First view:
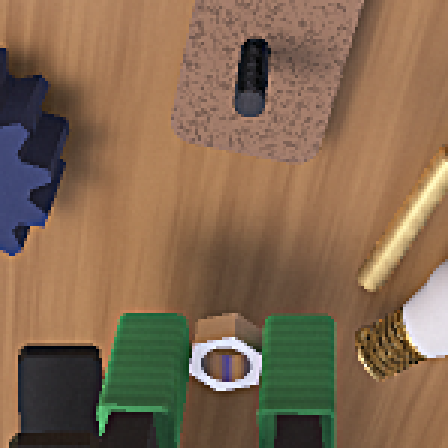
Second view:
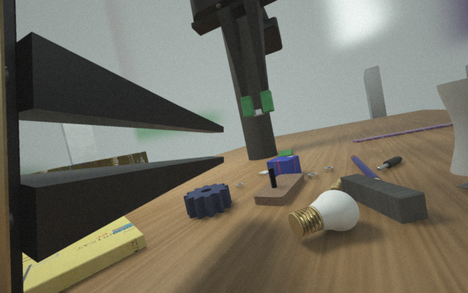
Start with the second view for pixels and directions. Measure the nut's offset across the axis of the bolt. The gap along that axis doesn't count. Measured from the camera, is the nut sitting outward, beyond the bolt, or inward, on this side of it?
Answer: Inward
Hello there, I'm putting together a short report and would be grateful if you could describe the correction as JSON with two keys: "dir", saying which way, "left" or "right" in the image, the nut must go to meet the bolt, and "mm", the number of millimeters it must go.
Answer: {"dir": "right", "mm": 0.9}
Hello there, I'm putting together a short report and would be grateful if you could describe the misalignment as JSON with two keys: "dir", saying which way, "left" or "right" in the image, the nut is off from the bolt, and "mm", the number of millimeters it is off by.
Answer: {"dir": "left", "mm": 0.9}
